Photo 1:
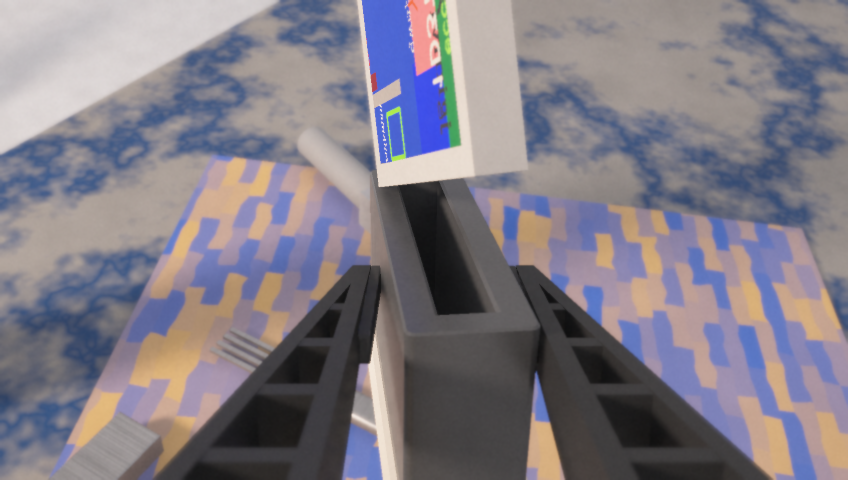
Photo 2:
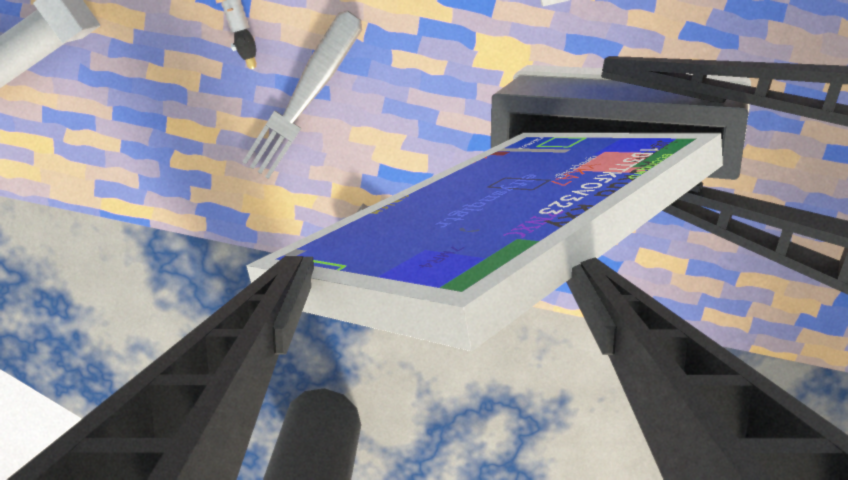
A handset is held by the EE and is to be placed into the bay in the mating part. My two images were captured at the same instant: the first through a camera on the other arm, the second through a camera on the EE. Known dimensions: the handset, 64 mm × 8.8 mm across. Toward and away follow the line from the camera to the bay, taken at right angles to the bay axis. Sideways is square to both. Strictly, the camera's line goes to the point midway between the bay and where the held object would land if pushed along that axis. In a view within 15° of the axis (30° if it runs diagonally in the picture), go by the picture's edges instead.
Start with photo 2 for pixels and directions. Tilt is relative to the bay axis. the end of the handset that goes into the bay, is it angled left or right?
right

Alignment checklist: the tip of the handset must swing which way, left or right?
left

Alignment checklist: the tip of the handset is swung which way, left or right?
right

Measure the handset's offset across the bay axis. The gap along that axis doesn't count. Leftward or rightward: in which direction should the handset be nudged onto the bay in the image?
Leftward

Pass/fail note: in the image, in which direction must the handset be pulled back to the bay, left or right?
Left

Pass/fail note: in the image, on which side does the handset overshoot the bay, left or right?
Right

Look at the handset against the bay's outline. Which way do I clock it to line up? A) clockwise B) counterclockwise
A

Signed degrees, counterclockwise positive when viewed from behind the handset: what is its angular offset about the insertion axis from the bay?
+10

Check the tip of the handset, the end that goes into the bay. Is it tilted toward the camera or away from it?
Toward the camera

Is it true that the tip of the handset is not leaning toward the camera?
No

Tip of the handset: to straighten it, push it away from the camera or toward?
Away

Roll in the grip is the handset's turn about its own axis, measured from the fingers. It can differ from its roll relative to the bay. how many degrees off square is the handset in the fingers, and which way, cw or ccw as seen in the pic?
14° ccw

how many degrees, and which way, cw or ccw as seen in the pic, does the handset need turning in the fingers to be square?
14° cw
